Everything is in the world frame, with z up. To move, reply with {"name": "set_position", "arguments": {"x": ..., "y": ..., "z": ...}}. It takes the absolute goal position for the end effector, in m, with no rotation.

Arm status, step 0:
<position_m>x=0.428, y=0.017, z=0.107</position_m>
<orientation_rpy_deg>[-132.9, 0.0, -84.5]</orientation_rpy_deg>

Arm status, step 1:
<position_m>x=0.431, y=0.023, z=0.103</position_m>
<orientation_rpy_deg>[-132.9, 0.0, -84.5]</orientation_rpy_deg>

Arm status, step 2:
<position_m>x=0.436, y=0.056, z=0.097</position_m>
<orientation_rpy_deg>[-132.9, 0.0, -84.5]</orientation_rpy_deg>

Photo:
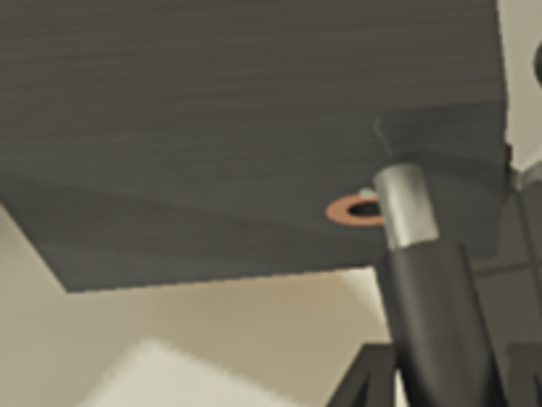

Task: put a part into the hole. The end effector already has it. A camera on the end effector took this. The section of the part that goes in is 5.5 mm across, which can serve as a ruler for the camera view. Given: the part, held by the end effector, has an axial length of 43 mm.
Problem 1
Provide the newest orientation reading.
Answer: [-132.9, 0.0, -84.5]

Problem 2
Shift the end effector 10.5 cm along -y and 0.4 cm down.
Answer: {"name": "set_position", "arguments": {"x": 0.436, "y": -0.049, "z": 0.093}}

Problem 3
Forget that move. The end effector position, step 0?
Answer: x=0.428, y=0.017, z=0.107
